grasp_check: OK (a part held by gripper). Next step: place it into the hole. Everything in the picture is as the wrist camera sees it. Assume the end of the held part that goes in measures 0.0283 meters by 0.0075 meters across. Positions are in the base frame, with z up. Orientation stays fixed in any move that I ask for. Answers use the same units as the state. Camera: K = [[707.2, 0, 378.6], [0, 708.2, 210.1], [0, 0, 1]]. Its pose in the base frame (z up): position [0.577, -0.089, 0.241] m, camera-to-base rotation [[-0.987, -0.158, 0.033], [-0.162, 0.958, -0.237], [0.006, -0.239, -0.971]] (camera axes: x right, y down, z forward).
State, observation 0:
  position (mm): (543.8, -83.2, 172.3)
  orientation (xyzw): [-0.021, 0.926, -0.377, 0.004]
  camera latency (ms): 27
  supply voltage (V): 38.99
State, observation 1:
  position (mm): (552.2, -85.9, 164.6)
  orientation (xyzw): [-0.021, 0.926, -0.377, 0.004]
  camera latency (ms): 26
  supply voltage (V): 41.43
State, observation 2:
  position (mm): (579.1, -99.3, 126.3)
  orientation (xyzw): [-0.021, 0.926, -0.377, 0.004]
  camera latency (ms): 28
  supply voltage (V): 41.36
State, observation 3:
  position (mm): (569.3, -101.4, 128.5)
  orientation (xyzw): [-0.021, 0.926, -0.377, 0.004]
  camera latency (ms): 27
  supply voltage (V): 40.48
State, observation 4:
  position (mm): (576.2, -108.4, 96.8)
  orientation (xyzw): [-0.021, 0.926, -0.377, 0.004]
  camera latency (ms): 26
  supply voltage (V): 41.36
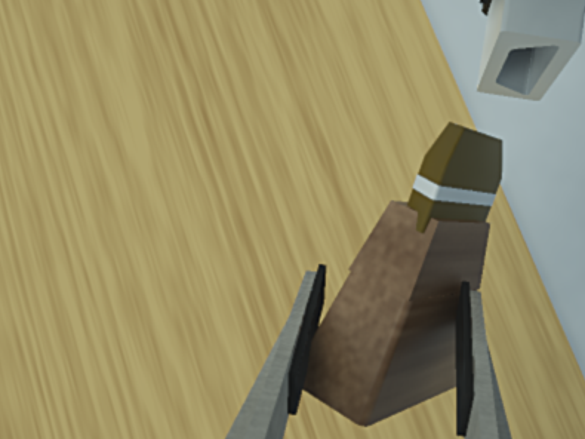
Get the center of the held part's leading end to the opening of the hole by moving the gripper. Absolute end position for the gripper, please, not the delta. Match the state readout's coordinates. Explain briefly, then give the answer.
Now at (576.2, -108.4, 96.8)
Move by (-7.6, -13.3, 1.3)
x: 576.2 - 7.6 = 568.6
y: -108.4 - 13.3 = -121.7
z: 96.8 + 1.3 = 98.1
Answer: (568.6, -121.7, 98.1)

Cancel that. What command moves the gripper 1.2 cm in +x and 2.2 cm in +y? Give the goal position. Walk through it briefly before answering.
Now at (576.2, -108.4, 96.8)
Move by (12.0, 22.0, 0.0)
x: 576.2 + 12.0 = 588.2
y: -108.4 + 22.0 = -86.4
z: 96.8 + 0.0 = 96.8
Answer: (588.2, -86.4, 96.8)

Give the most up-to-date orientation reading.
[-0.021, 0.926, -0.377, 0.004]
